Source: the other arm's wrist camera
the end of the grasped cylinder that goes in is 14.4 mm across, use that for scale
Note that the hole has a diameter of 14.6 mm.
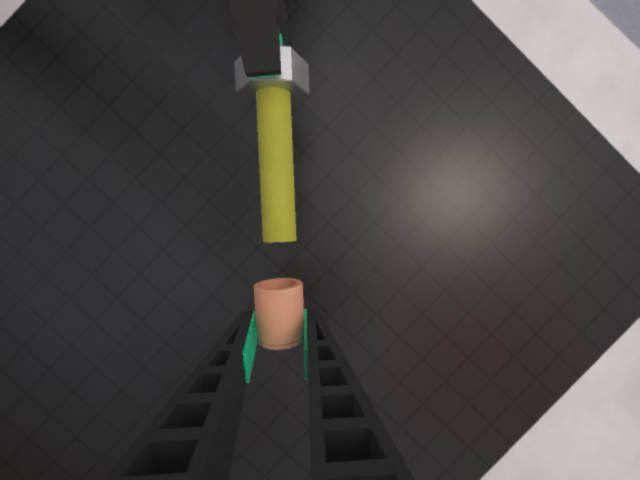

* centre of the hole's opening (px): (278, 283)
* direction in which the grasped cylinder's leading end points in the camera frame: [0.04, 1.00, 0.06]
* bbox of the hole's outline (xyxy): [260, 279, 296, 288]
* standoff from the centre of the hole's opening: 16 mm
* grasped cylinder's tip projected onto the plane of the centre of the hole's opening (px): (281, 276)

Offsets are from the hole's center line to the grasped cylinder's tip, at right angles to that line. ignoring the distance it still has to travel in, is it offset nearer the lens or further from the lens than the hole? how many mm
further from the lens, 11 mm
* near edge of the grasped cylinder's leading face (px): (280, 242)

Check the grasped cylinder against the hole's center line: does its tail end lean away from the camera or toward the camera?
away

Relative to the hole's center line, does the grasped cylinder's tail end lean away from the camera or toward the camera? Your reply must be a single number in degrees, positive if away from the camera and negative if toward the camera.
5
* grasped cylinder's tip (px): (279, 241)
